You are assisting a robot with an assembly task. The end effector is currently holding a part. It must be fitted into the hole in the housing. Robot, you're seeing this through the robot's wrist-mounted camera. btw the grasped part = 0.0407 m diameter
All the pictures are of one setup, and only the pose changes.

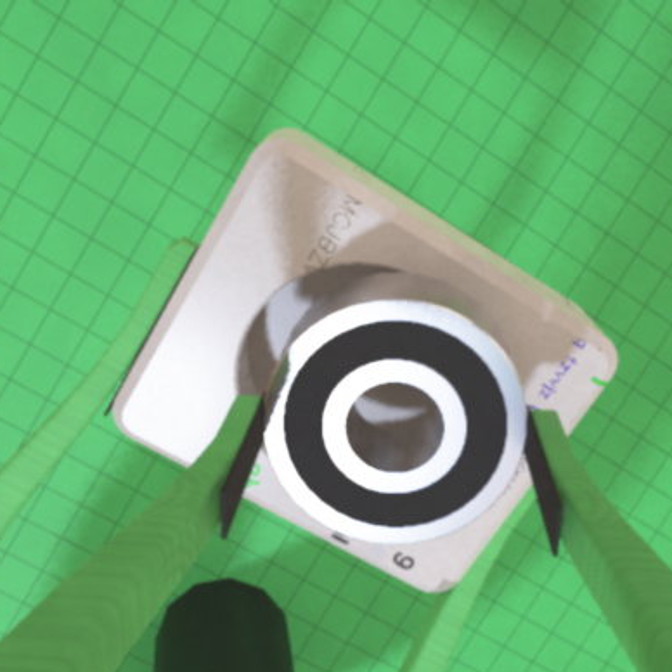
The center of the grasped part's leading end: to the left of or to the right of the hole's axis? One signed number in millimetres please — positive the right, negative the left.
7
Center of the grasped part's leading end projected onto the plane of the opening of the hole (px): (395, 381)
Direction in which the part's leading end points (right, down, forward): [0.04, -0.36, 0.93]
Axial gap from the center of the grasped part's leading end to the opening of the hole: 4 mm

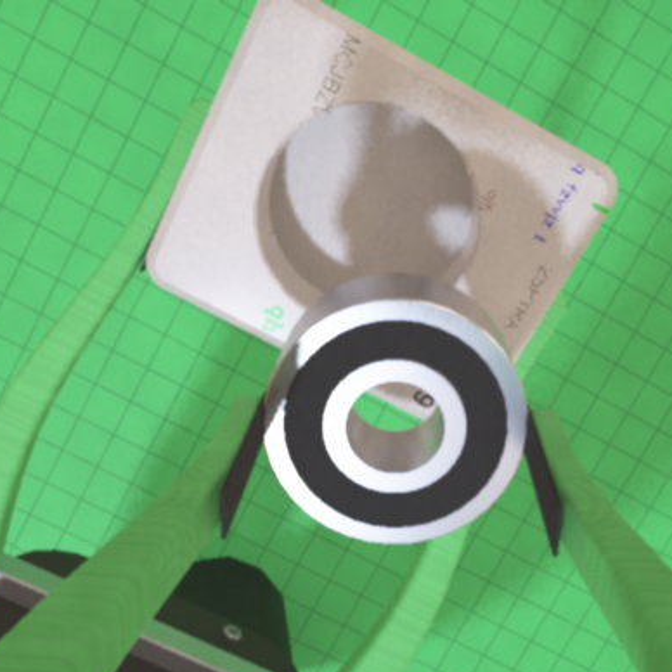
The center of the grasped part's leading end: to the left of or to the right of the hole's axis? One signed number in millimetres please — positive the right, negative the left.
6
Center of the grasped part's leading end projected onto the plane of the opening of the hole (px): (396, 347)
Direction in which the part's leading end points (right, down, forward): [0.02, -0.36, 0.93]
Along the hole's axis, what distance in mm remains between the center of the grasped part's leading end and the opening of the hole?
Can't tell exactly when looking along the axis: about 9 to 27 mm. A side view would settle it.

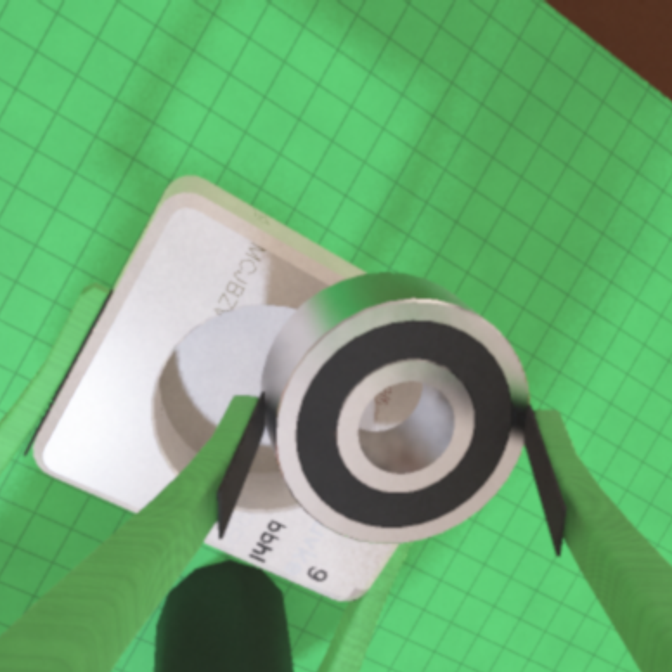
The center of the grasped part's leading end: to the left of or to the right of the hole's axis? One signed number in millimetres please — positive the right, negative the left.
20
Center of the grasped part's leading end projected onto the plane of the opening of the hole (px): (364, 358)
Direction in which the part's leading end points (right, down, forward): [-0.24, -0.36, 0.90]
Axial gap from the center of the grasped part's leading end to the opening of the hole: 17 mm

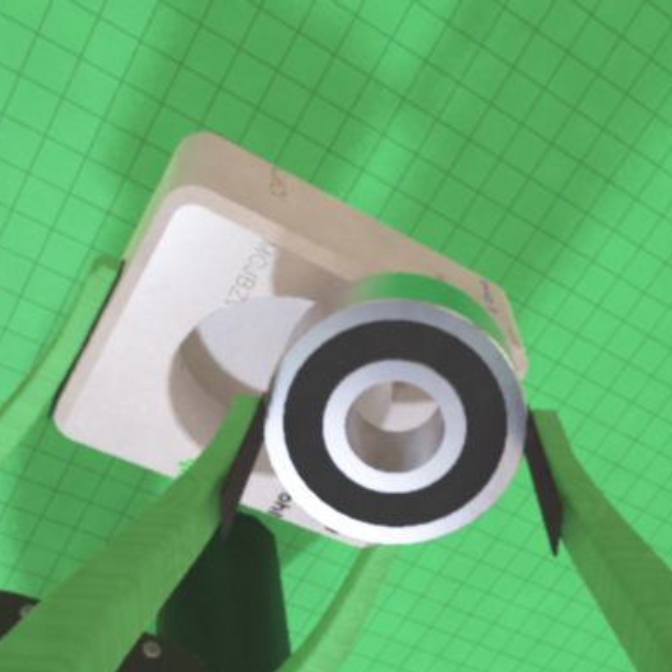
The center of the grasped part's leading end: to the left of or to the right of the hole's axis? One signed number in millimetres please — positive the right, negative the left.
20
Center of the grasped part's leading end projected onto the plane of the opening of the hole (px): (391, 350)
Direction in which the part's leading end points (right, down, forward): [0.04, -0.36, 0.93]
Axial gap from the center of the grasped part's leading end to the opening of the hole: 12 mm

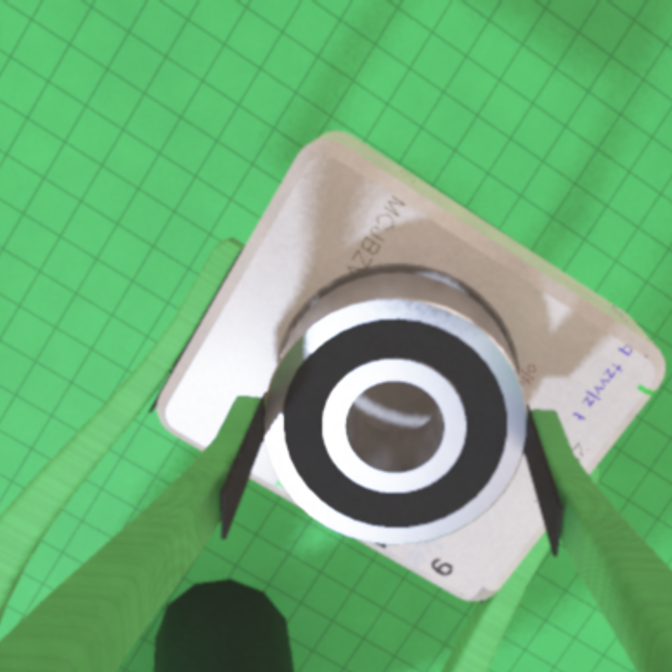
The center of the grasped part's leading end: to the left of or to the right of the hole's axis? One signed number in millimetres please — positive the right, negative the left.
0
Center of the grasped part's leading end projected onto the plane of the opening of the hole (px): (396, 384)
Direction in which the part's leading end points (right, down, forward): [0.04, -0.34, 0.94]
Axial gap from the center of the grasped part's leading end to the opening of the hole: 3 mm

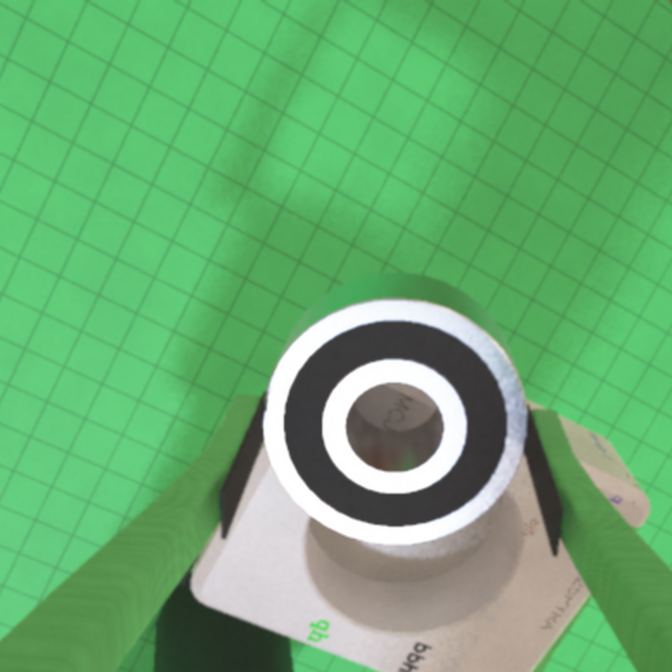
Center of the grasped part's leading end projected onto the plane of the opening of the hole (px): (394, 380)
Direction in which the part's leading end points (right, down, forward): [0.04, -0.36, 0.93]
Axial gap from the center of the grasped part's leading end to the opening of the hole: 4 mm
